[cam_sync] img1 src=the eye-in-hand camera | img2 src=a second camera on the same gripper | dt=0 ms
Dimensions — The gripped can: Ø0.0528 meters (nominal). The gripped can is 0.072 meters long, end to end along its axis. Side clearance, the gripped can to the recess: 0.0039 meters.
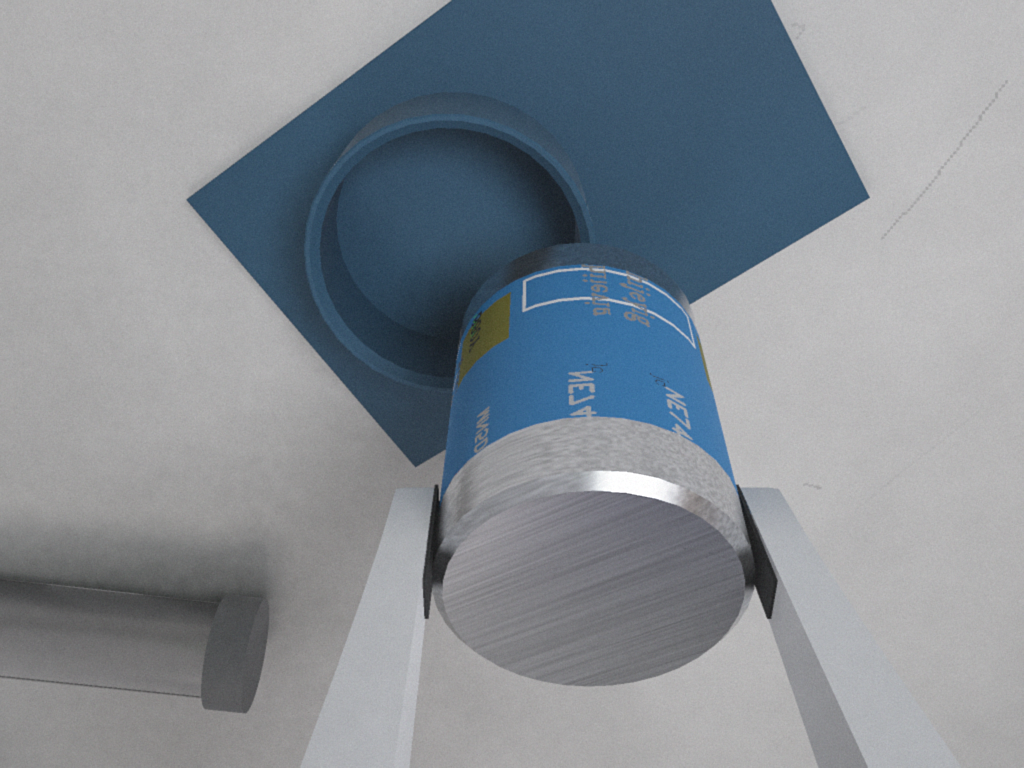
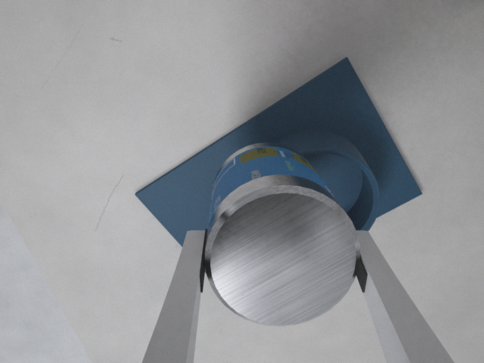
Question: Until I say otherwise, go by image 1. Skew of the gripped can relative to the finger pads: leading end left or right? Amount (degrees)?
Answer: Right, 1°

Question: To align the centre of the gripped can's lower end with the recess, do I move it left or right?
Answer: Left

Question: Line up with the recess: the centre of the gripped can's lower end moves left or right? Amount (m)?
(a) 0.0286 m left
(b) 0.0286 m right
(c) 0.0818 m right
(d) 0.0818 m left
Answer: a

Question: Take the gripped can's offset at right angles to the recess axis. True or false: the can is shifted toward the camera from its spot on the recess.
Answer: False

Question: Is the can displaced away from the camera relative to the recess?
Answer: Yes

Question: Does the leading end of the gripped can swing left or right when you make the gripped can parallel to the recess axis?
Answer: Left

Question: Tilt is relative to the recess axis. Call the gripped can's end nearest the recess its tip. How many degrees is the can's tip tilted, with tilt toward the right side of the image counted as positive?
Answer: 2°

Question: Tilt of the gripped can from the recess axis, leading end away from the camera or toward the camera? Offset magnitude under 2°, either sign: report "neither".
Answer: Toward

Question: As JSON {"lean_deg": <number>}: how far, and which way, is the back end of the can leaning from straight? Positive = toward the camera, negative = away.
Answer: {"lean_deg": -10}
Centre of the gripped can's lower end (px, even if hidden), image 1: (577, 342)
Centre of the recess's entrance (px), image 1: (450, 264)
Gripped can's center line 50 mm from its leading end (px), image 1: (586, 500)
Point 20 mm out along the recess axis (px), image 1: (445, 296)
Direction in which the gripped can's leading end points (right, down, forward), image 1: [0.03, -0.61, 0.79]
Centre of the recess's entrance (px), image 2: (317, 206)
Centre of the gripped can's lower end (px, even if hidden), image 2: (265, 194)
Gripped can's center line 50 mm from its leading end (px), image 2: (276, 235)
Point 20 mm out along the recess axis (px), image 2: (323, 227)
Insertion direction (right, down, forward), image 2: [0.00, -0.46, 0.89]
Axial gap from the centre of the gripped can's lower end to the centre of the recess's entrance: 0.0117 m
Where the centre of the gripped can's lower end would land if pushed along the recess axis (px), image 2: (264, 183)
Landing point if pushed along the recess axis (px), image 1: (573, 321)

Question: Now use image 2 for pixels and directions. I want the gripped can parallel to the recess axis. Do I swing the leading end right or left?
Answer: Right
